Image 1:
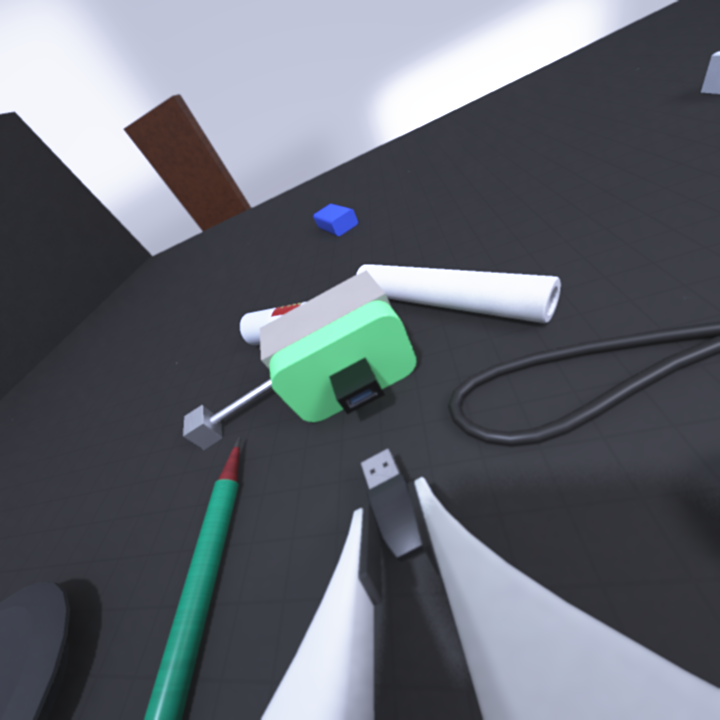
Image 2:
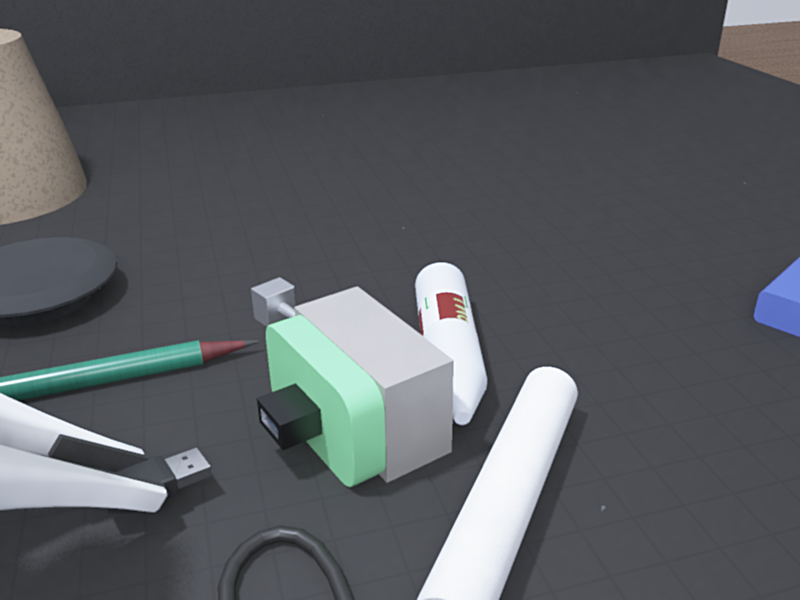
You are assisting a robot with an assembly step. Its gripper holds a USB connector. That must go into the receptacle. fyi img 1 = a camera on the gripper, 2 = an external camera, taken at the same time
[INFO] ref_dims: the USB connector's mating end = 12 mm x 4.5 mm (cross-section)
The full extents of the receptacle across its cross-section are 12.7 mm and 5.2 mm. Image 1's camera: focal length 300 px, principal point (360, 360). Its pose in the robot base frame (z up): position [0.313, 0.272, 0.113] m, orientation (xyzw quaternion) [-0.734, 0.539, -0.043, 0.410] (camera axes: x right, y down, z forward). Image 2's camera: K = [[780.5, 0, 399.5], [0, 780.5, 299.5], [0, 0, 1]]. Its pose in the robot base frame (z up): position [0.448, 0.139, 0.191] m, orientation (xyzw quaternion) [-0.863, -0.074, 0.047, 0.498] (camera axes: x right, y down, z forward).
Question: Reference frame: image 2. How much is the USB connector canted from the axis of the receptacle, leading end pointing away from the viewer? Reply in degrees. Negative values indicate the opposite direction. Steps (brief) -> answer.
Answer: If it were straight, the USB connector would be seen about 78° from end-on
It's seen about 76° from end-on
Its back end leans 78 - 76 = 2° toward the viewer, so its leading end points away from the viewer
Final answer: 2
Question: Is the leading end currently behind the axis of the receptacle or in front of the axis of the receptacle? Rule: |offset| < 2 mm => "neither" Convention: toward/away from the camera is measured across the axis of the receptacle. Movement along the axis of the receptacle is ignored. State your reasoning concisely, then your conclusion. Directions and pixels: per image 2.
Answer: Image 2: leading end at (204, 461), receptacle at (269, 423)
Image 1: leading end at (376, 458), receptacle at (361, 397)
Let g be the gap along the axis, d the offset away from image 2's camera, and s the offset downward in image 2
s ≈ 3.6 mm
In image 2 it looks 24.8 mm out along the axis: 0.96 g + 0.29 d = 24.8
In image 1 it looks -3.3 mm across the axis (right is positive): -0.66 d + 0.75 s = -3.3
Solving: g = 23.1 mm, d = 9.1 mm
Final answer: behind
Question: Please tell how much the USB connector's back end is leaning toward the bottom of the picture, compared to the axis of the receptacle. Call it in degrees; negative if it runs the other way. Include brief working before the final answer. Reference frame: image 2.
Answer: Leading end at (204, 461)
10 mm back along its center line: (176, 472)
If it were straight, that would be at (176, 473)
The difference has a component of 0.8 px toward the top of the picture
At about 2.99 px/mm, that's 0.8 / 2.99 = 0.3 mm
Its back end leans asin(0.3 / 10) = 2° that way, so its leading end points toward the bottom of the picture
Final answer: -2
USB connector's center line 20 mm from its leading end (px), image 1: (395, 507)
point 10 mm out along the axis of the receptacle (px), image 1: (368, 415)
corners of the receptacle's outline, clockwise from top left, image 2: (260, 408), (277, 427), (278, 439), (262, 420)
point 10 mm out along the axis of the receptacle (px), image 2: (242, 434)
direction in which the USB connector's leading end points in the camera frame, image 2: [0.82, -0.25, 0.51]
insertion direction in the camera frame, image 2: [0.83, -0.29, 0.48]
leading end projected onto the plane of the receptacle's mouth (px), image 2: (266, 436)
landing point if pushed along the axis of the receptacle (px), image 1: (359, 413)
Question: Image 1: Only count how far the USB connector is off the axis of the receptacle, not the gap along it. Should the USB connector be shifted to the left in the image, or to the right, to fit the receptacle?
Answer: It should be shifted to the right.
